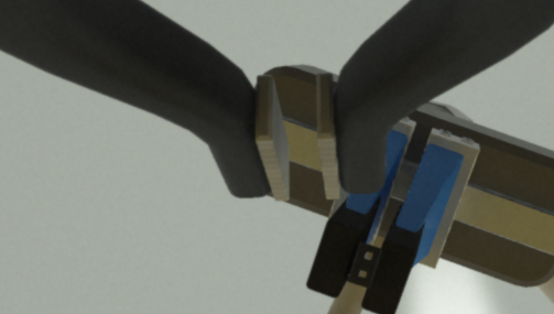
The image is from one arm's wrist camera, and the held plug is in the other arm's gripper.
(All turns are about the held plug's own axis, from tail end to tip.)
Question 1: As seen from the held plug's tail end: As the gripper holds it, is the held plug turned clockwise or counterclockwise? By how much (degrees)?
1.9° clockwise
